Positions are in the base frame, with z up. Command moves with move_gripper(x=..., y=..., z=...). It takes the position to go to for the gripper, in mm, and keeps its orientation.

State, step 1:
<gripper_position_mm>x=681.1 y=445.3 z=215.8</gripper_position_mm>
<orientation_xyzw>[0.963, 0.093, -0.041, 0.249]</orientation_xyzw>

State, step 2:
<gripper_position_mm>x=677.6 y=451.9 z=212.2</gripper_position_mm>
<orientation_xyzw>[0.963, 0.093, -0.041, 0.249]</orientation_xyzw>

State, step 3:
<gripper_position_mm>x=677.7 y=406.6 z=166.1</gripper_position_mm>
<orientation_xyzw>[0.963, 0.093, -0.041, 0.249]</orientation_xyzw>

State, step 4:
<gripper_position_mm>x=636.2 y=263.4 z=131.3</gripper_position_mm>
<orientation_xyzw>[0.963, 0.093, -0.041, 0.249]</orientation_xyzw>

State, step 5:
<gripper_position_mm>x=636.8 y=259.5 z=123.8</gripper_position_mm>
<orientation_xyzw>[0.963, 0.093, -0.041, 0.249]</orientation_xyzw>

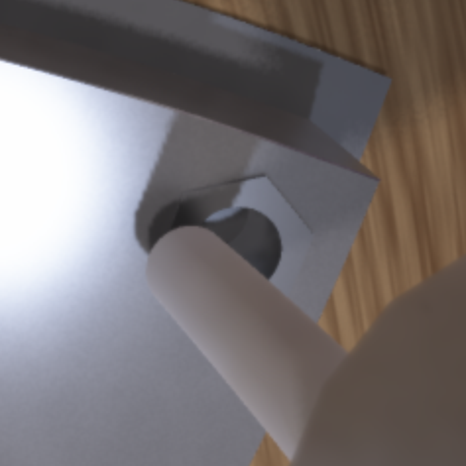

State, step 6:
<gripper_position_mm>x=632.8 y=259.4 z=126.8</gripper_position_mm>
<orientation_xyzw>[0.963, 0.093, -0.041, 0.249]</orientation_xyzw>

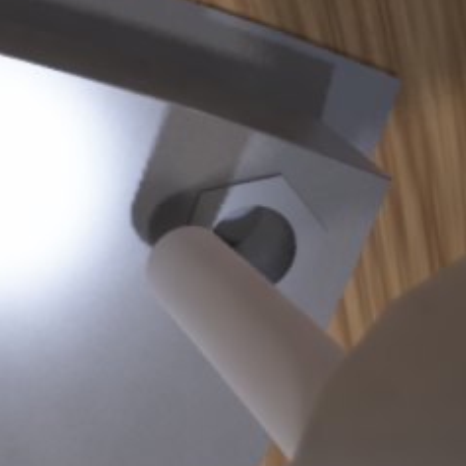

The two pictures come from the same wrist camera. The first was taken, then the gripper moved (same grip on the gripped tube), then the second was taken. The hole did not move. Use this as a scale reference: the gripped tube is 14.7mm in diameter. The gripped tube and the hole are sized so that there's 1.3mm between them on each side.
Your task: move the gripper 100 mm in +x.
move_gripper(x=732.8, y=259.4, z=126.8)
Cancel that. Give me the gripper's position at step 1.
x=681.1 y=445.3 z=215.8
